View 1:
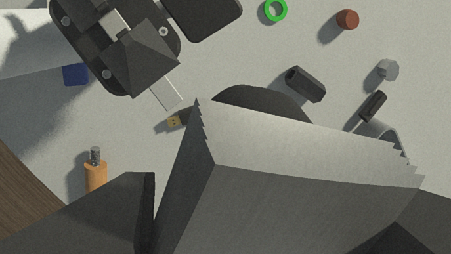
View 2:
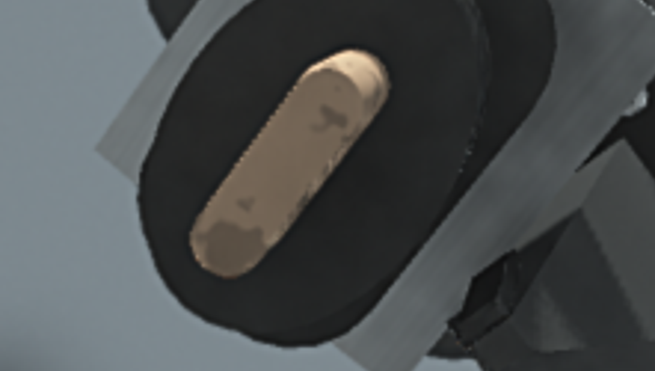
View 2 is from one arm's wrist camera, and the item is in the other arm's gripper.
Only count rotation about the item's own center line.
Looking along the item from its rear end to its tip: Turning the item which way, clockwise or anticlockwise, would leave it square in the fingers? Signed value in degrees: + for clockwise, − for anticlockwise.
-14

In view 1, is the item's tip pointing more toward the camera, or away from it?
away

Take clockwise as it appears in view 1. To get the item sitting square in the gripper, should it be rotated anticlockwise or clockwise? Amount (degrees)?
14° anticlockwise
